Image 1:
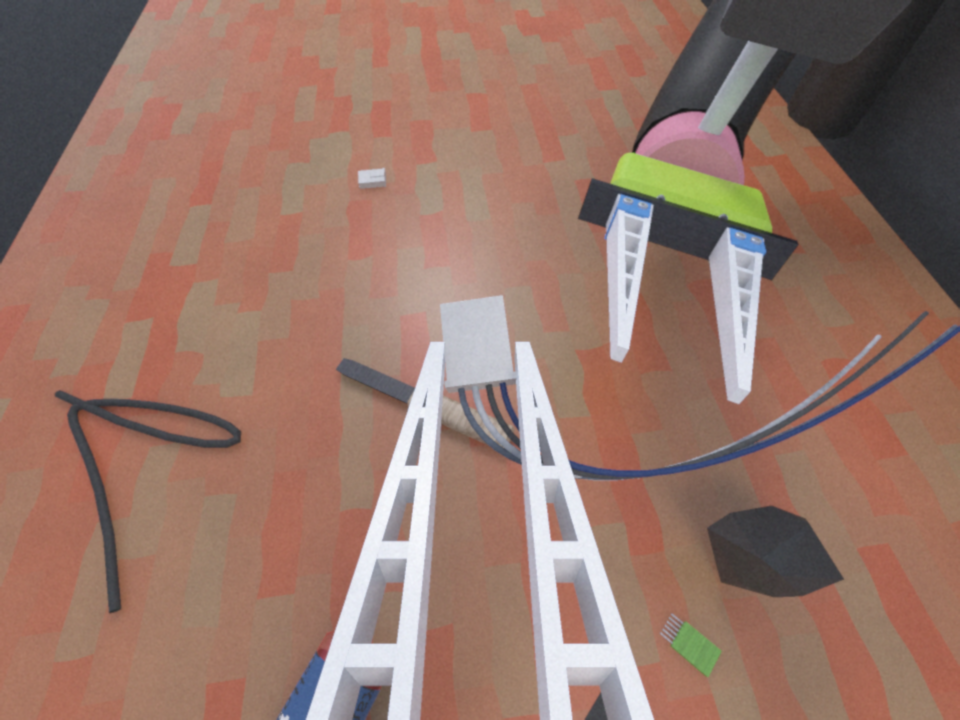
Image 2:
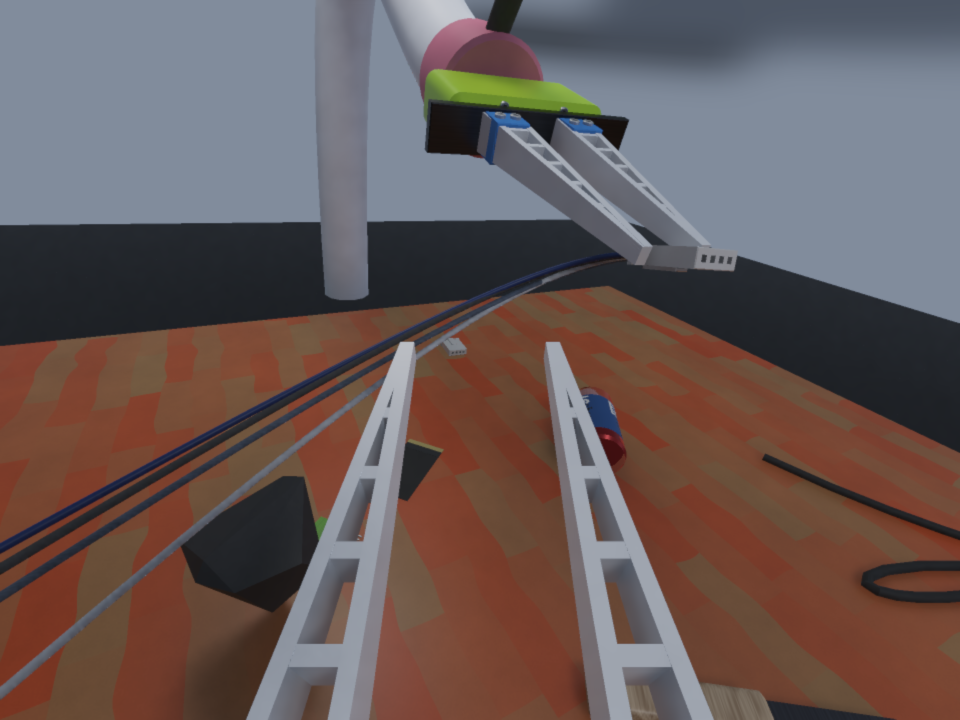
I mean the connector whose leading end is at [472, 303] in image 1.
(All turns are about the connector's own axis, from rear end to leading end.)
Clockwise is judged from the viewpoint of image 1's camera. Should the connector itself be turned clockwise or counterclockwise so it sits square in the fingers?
Clockwise
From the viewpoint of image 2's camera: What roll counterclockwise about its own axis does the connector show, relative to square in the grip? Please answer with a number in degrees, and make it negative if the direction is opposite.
-5.0
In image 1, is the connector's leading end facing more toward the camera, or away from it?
Away
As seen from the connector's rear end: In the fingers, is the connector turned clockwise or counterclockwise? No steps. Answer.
Counterclockwise
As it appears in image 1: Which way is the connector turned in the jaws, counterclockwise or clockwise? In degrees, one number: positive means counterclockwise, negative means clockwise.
5.0
